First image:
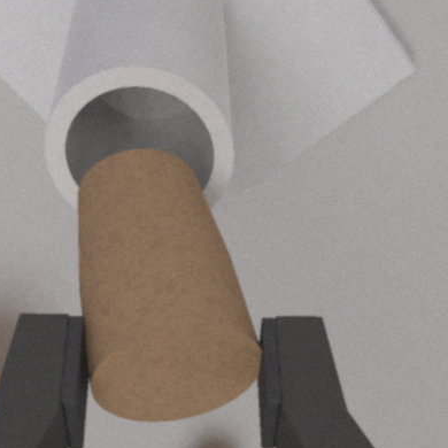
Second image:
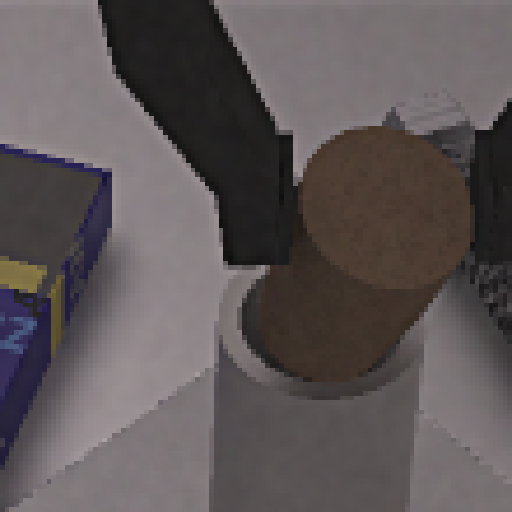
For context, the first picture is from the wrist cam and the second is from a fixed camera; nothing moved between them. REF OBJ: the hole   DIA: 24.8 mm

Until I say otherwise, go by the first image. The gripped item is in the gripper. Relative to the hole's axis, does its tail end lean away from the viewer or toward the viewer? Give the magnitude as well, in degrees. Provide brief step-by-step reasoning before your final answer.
Tip at x=138, y=193
30 mm back along its center line: x=170, y=339
If it were straight, that would be at x=130, y=304
The difference has a component of 37.9 px away from the viewer
At about 5.26 px/mm, that's 37.9 / 5.26 = 7.2 mm
Its tail end leans asin(7.2 / 30) = 14° that way, so its tip points toward the viewer
Final answer: 14° away
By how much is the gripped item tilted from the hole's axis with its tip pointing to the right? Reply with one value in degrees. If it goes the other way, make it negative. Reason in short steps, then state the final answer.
Tip at x=138, y=193
30 mm back along its center line: x=170, y=339
If it were straight, that would be at x=130, y=304
The difference has a component of 43.2 px to the right
At about 6.85 px/mm, that's 43.2 / 6.85 = 6.3 mm
Its tail end leans asin(6.3 / 30) = 12° that way, so its tip points to the left
Final answer: -12
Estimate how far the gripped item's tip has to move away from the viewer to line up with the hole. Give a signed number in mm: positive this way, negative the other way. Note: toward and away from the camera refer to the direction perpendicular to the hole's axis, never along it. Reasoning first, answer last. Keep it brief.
The first image: tip at x=138, y=193, hole at x=140, y=156
The second image: tip at x=322, y=321, hole at x=321, y=319
Let g be the gap along the axis, d the offset away from the first image's camera, and s the offset to the right in the first image
s ≈ 0.1 mm
In the first image it looks 6.1 mm out along the axis: 0.49 g + 0.87 d = 6.1
In the second image it looks -0.3 mm out along the axis: 0.66 g - 0.75 d + 0.02 s = -0.3
Solving: g = 4.6 mm, d = 4.4 mm
Final answer: -4.4
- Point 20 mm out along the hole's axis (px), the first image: x=135, y=222
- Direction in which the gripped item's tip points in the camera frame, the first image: [-0.24, -0.83, 0.50]
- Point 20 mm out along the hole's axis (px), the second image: x=328, y=228
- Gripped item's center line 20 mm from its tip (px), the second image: x=357, y=260
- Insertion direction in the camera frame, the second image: [-0.06, 0.74, 0.67]
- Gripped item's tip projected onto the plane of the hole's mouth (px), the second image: x=321, y=342
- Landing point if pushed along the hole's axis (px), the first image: x=139, y=179
